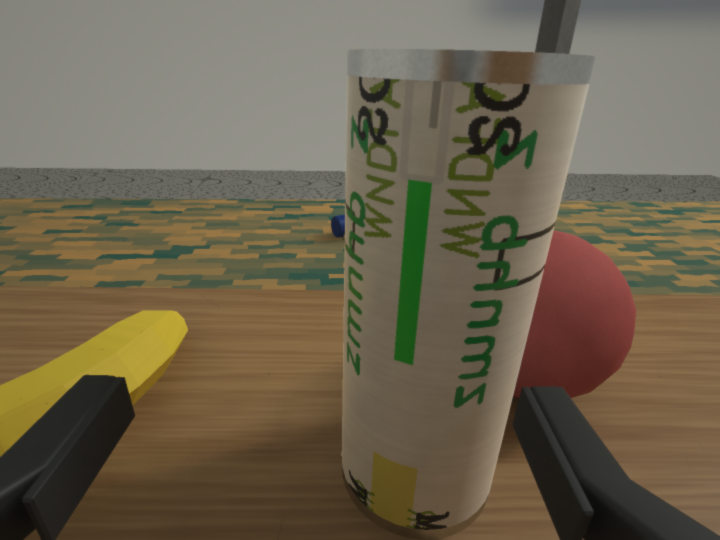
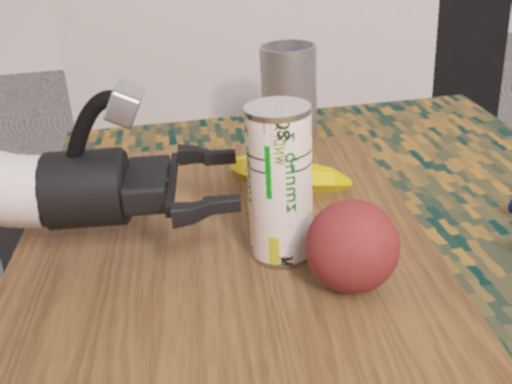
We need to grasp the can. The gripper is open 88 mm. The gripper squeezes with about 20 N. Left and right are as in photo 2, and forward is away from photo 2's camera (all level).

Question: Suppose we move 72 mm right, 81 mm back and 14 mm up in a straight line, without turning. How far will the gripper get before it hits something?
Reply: About 61 mm
